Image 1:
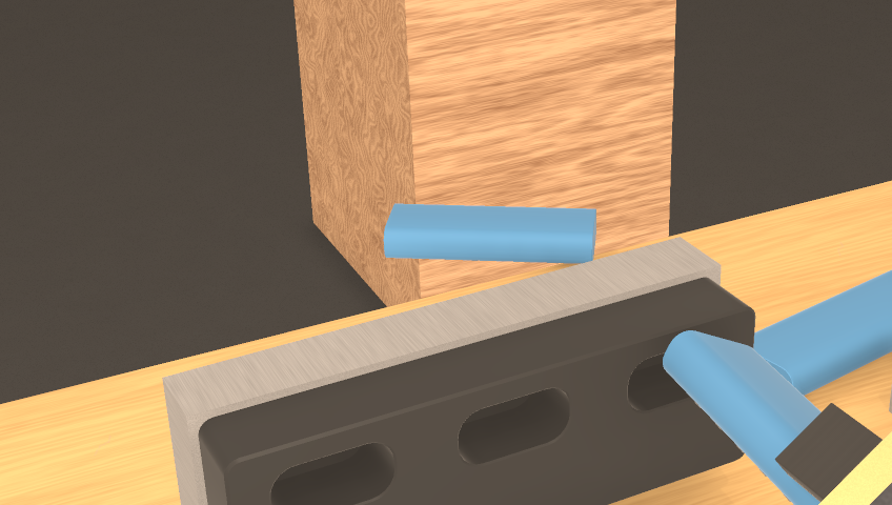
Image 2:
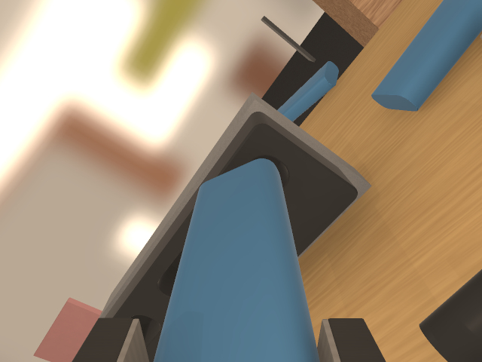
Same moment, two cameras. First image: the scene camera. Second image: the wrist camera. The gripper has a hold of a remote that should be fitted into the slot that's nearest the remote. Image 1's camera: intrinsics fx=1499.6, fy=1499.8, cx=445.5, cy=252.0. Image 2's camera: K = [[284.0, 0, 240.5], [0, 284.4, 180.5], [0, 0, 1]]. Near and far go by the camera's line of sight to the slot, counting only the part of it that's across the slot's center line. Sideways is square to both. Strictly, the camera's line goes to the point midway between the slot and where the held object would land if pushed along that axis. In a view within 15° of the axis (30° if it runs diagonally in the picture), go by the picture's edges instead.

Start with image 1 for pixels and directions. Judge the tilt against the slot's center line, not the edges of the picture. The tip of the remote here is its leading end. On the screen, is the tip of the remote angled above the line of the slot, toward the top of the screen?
Yes
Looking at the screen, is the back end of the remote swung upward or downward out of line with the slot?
downward
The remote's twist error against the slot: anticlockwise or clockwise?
The twist error is clockwise.
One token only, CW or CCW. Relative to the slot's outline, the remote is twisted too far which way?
CW
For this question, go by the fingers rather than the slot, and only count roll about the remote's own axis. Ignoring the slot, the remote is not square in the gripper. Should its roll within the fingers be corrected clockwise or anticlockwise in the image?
Clockwise
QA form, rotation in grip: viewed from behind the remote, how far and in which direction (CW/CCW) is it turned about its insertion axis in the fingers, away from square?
26.5° CCW
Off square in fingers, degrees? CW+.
-26.5°
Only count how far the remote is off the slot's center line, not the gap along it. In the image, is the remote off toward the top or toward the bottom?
Top
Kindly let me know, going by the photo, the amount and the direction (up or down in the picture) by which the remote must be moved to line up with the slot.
Down, 9.6 mm
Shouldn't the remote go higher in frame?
No
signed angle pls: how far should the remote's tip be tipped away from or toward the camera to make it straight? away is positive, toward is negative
-2.4°
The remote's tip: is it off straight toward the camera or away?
Away, by 2.4°.
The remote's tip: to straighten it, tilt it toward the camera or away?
Toward, by 2.4°.
